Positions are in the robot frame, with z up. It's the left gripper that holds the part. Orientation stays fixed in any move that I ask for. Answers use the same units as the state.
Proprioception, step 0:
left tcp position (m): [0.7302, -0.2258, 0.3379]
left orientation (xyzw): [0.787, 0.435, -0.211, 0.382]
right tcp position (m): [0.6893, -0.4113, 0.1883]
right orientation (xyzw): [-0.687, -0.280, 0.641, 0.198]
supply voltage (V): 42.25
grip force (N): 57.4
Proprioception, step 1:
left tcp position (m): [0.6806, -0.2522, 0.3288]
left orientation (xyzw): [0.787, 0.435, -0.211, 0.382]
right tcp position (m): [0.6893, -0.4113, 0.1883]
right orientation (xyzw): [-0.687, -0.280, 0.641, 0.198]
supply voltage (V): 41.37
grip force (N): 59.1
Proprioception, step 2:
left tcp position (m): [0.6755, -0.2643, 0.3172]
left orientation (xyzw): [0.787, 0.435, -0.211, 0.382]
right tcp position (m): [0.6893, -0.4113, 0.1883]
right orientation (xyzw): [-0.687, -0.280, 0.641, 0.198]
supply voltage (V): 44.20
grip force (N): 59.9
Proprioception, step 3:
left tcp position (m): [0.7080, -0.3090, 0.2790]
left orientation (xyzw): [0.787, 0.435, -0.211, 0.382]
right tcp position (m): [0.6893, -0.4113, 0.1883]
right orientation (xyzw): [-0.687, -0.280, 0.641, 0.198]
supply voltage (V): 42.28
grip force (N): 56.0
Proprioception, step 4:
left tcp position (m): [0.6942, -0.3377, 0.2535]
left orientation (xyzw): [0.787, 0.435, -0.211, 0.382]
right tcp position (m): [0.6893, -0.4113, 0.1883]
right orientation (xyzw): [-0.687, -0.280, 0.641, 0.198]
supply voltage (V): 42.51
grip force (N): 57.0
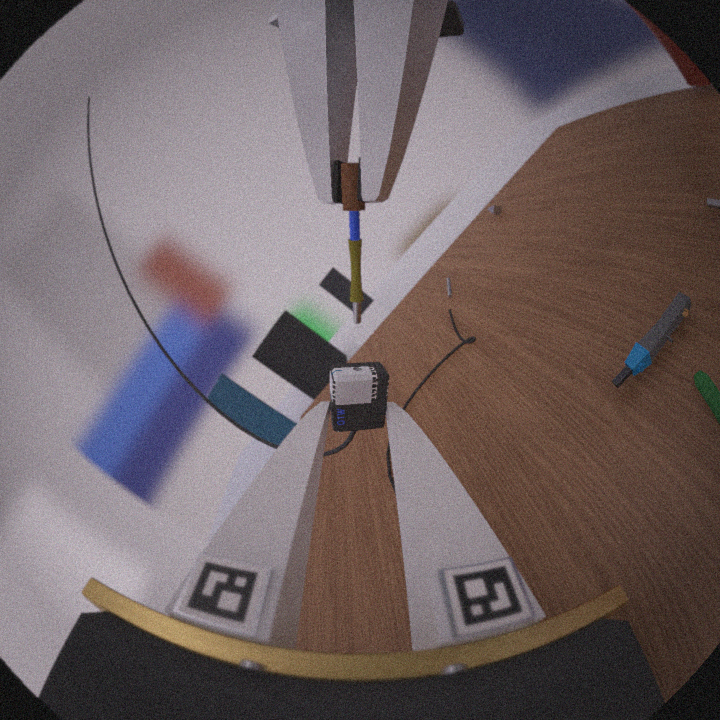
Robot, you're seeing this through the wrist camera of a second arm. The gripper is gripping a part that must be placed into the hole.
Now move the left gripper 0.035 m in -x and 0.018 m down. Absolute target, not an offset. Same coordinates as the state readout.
[0.6592, -0.3377, 0.2355]
